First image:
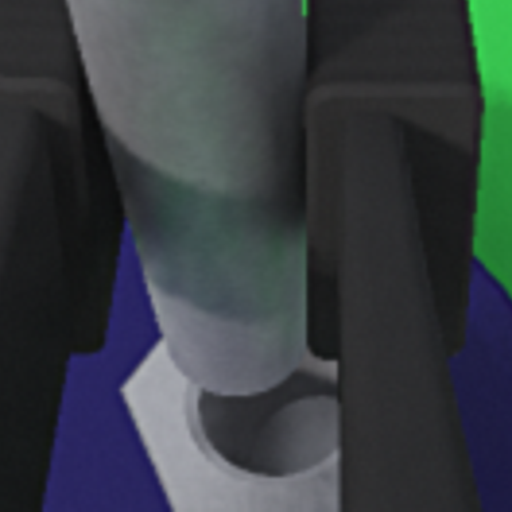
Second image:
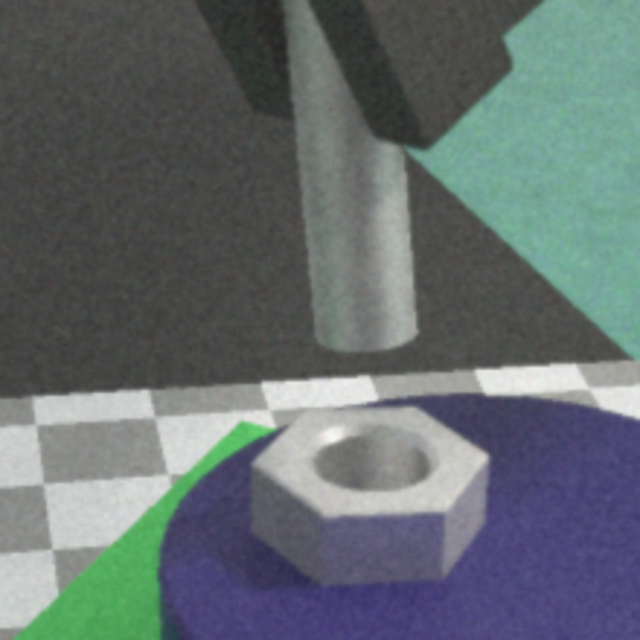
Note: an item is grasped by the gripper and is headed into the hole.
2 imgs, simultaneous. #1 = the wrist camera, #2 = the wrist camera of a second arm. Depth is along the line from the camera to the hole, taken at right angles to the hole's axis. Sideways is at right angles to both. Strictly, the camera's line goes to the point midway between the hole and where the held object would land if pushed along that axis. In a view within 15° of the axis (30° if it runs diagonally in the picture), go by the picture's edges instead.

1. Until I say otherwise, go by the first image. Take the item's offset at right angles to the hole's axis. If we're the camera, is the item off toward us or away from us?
away from us
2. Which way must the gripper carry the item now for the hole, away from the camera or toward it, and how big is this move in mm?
Toward the camera, 1 mm.
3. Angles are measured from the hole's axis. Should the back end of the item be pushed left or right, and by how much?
Left, 8°
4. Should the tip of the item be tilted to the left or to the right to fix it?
The tip should be tilted to the right.
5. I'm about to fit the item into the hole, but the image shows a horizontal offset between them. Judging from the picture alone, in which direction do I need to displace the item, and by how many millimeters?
Left, 1 mm.
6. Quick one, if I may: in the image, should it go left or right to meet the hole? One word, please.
left
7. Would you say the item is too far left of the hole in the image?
No
